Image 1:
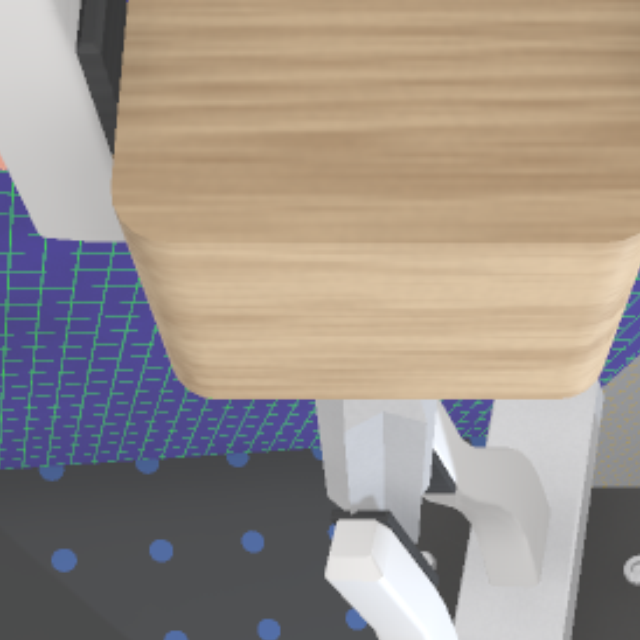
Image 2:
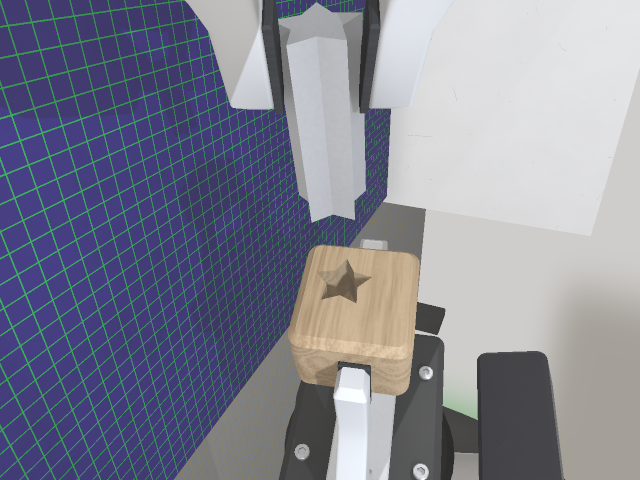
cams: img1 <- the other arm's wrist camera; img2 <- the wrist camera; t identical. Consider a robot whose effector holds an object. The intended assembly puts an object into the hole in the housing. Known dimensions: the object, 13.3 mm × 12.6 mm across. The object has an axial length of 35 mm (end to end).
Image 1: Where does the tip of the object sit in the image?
[378, 376]

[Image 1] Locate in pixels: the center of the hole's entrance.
[354, 197]

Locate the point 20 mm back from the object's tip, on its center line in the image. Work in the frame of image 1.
[380, 458]

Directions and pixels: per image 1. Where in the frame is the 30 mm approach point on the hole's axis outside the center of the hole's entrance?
[362, 383]

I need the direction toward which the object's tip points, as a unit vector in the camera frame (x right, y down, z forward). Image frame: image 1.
[0.00, -0.32, -0.95]

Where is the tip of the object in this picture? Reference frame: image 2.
[332, 200]

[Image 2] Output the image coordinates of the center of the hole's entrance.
[342, 281]

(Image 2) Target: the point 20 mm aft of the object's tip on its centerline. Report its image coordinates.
[324, 114]

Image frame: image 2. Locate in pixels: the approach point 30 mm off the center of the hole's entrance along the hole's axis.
[334, 191]

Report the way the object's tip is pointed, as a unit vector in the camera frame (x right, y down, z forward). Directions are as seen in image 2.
[0.08, 0.66, 0.75]

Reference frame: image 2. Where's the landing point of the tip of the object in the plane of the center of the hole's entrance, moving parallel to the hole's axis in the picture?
[340, 287]

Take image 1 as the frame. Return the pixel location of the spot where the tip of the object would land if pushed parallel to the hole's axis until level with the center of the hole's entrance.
[375, 195]

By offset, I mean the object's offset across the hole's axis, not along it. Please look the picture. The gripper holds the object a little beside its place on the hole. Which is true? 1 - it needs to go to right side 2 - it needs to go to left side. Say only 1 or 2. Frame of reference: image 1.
2

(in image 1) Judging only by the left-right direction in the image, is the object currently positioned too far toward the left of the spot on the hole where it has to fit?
No

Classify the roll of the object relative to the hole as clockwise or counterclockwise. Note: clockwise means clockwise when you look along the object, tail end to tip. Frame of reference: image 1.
Counterclockwise

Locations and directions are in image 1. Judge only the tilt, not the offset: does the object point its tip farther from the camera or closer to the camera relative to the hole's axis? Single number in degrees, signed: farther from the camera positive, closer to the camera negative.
0

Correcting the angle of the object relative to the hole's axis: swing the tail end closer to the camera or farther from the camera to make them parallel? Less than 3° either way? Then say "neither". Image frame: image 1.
neither

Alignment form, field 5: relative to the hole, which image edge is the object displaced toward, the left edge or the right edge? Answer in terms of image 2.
Left edge

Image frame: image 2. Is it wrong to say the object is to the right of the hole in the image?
Yes

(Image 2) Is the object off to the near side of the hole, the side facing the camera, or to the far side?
near

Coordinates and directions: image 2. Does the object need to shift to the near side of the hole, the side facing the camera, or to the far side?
far
